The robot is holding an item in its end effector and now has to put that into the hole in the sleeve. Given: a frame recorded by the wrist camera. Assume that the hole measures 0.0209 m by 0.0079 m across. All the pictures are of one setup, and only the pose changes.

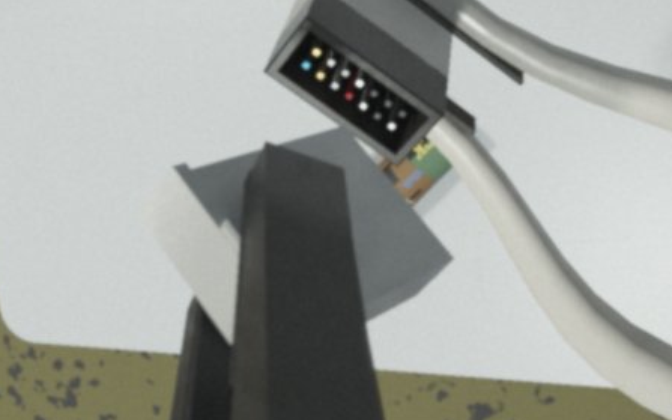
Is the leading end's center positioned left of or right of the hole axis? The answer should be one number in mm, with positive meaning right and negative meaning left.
6.7

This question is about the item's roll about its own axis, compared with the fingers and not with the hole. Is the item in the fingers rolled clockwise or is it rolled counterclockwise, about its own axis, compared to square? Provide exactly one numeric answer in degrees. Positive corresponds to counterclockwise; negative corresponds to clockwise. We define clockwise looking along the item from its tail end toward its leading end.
-12

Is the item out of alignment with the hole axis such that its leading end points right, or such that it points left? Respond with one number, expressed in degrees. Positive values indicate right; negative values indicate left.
31
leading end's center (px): (381, 209)

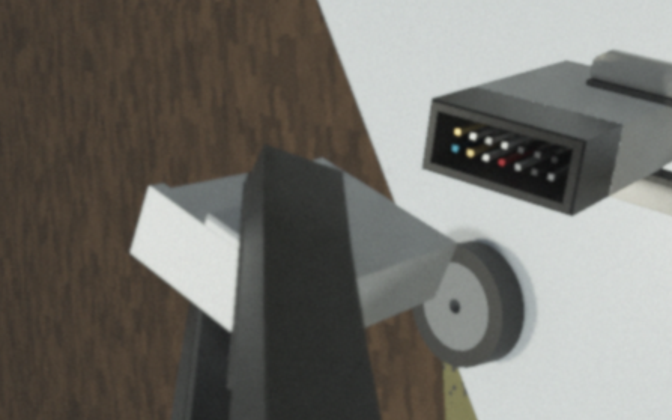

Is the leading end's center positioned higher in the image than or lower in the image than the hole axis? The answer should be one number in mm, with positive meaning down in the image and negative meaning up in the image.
2.4

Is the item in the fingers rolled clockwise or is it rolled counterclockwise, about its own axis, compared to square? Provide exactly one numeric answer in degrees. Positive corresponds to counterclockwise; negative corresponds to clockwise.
10

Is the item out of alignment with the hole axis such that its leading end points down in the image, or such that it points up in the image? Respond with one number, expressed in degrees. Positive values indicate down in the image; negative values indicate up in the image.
4
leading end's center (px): (378, 225)

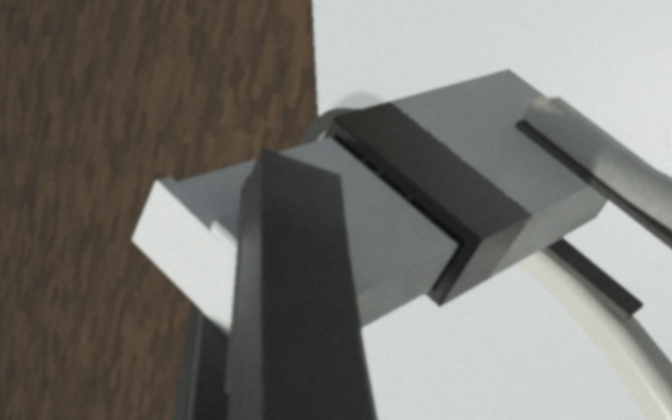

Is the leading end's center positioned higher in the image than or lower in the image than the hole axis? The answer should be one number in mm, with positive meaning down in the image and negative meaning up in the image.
0.0

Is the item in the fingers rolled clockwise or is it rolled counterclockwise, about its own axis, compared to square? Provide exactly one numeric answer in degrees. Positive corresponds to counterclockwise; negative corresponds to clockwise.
0

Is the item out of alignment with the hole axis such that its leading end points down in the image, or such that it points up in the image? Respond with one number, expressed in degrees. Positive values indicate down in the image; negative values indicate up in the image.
0
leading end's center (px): (379, 212)

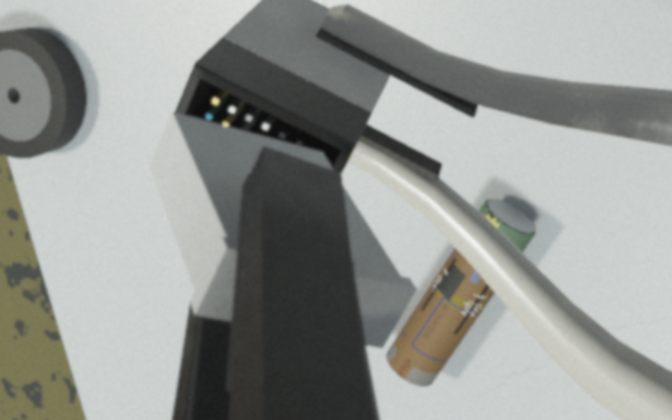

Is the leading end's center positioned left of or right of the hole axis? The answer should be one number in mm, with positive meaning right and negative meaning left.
0.3

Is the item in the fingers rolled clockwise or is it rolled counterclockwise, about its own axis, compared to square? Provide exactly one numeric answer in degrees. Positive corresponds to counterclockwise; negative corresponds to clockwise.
-4

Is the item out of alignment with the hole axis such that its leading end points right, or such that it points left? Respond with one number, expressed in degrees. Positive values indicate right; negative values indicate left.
-30
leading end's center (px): (237, 157)

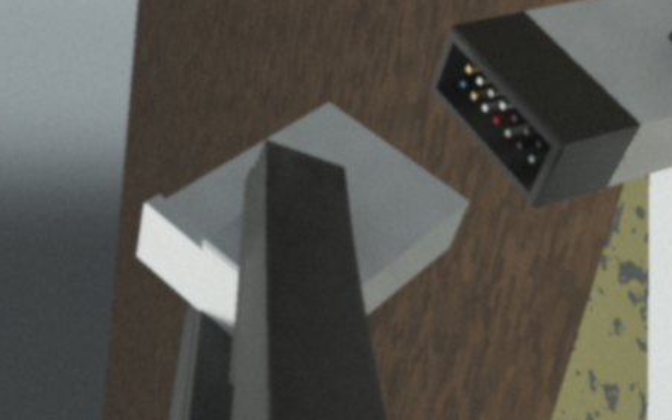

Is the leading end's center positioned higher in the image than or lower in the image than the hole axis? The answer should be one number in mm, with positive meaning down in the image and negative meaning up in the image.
3.8

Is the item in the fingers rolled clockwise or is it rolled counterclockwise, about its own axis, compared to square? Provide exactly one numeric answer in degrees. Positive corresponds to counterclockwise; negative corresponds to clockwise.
3

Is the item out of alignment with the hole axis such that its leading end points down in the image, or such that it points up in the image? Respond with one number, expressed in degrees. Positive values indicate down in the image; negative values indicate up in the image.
-14
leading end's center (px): (389, 172)

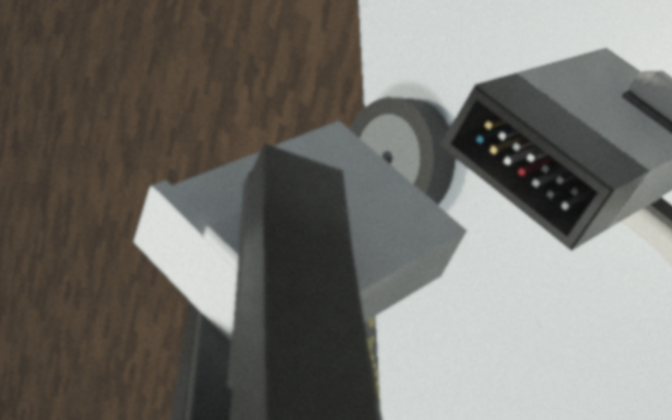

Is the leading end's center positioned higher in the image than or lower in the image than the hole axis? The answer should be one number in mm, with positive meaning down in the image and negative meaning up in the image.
-2.8

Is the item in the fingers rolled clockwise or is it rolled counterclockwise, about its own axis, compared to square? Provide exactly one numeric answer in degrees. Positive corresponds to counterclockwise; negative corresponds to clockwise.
0

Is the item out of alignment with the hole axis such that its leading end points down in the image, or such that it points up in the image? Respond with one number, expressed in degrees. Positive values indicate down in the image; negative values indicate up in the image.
-3
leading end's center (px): (390, 196)

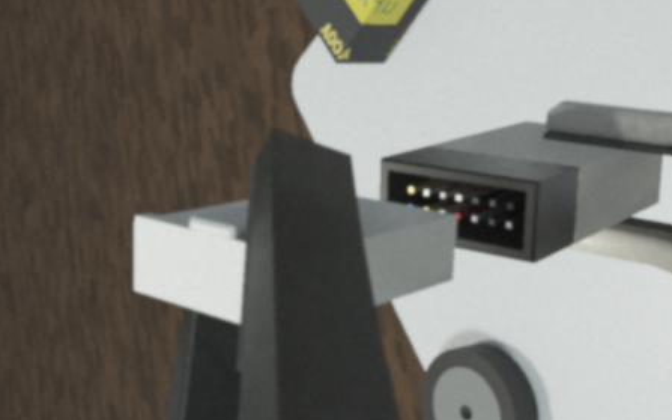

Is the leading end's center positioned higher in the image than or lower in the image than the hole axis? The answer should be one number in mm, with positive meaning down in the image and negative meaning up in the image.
-0.3

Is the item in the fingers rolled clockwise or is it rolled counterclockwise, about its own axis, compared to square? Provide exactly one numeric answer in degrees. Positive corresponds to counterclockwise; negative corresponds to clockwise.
31

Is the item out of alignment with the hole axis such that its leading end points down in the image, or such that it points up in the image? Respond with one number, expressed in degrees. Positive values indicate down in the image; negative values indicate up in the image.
3
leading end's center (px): (382, 231)
